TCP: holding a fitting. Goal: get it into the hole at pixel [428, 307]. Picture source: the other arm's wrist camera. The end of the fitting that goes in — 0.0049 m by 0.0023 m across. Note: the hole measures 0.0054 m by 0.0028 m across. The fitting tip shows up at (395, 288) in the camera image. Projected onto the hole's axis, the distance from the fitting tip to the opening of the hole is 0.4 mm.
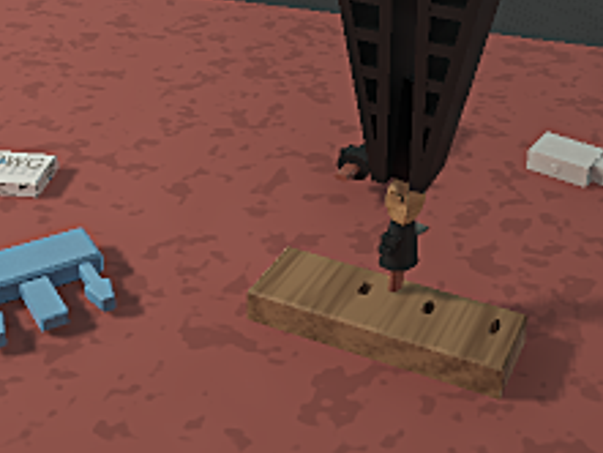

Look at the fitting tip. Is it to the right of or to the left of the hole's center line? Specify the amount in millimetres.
Left, 8.9 mm
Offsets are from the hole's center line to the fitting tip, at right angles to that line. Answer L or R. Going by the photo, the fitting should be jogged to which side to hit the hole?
R
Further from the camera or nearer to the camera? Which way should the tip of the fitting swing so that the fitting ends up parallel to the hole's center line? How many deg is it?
Further, 7.1 degrees
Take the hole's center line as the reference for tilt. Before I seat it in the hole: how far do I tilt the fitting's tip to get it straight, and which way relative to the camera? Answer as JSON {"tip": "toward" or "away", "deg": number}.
{"tip": "away", "deg": 7.1}
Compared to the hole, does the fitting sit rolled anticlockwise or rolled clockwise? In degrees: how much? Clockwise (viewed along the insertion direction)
Unclear from this view: probably between 44.0 degrees clockwise and 9.0 degrees anticlockwise. I'd look again from closer, or from another side.
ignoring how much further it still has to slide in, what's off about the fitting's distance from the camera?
it's too far
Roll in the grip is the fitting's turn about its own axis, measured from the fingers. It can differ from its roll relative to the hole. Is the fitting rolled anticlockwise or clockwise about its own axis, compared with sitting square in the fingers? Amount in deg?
Can't tell exactly from this view: probably between 22.0 degrees clockwise and 31.0 degrees anticlockwise. A closer look or another angle would help.
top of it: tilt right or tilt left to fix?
left
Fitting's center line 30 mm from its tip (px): (407, 183)
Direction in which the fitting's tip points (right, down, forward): [-0.10, 0.94, 0.32]
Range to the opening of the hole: 25.8 cm
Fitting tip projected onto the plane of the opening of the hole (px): (395, 290)
